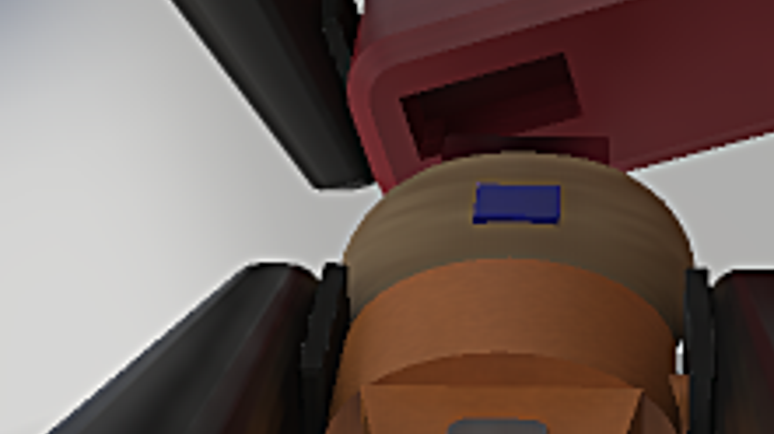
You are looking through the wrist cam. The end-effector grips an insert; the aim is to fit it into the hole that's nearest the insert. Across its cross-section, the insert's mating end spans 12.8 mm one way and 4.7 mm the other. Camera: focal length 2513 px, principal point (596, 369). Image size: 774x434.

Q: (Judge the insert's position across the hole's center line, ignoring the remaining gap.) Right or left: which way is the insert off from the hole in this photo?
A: It's off to the right.
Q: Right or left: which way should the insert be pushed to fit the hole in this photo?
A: It should be pushed to the left.
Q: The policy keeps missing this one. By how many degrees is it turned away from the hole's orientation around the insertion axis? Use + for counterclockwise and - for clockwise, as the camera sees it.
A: -17°
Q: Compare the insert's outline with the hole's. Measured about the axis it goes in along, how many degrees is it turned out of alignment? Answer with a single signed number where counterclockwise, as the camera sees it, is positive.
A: -17 degrees
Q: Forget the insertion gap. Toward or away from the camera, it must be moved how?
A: Toward the camera
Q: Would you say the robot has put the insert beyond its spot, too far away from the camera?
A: Yes
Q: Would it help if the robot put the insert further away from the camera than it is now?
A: No
